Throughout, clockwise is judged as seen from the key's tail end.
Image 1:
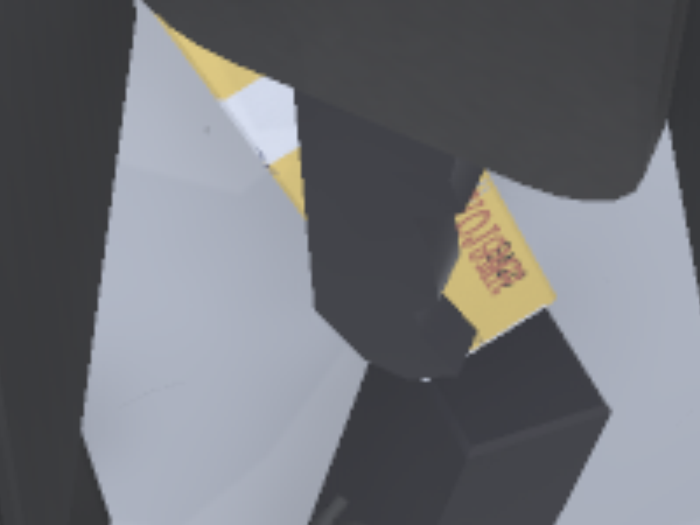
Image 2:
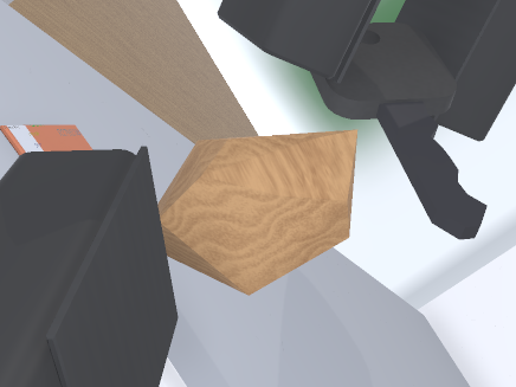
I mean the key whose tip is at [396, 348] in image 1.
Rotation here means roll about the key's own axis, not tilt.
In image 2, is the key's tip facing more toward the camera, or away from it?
Toward
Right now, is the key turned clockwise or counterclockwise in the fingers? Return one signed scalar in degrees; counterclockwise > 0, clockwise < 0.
-26
